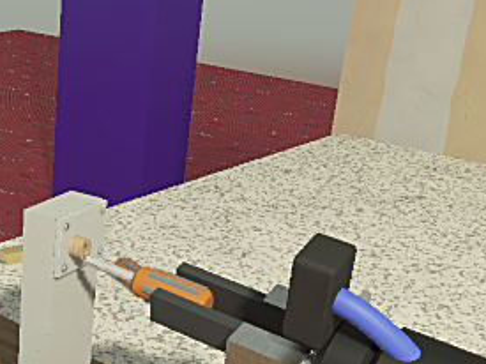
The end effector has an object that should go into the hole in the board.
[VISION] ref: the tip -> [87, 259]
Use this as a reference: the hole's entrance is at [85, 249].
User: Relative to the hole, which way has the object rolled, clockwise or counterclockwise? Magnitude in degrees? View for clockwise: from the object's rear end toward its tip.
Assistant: Can't tell exactly from this view: somewhere between 5.0 degrees counterclockwise and 82.0 degrees counterclockwise. A closer look or another angle would help.
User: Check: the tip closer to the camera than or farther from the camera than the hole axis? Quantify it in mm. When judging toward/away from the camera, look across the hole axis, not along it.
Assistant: Unclear from this view: somewhere between 8.0 mm closer and 3.0 mm farther. I'd look again from closer, or from another side.
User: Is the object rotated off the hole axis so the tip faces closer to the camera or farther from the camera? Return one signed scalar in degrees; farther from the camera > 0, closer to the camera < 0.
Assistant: -2.7
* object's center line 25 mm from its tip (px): [119, 272]
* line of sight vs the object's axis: 62.8 degrees
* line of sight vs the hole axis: 59.8 degrees
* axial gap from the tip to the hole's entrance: 2.6 mm
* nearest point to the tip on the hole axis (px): [89, 250]
